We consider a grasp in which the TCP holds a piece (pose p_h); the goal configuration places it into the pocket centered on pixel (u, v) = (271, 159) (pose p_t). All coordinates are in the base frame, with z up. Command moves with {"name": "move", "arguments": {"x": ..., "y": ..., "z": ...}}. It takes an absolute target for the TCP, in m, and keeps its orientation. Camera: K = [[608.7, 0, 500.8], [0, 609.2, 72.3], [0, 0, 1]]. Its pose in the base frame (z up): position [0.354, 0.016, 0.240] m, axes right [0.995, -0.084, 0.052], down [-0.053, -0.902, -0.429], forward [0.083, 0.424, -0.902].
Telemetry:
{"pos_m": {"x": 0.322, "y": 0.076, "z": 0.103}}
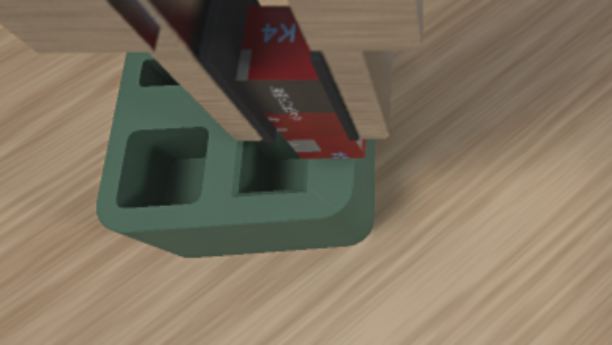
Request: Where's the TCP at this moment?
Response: {"x": 0.322, "y": 0.076, "z": 0.103}
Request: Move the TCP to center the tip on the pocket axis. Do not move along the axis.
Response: {"name": "move", "arguments": {"x": 0.303, "y": 0.071, "z": 0.103}}
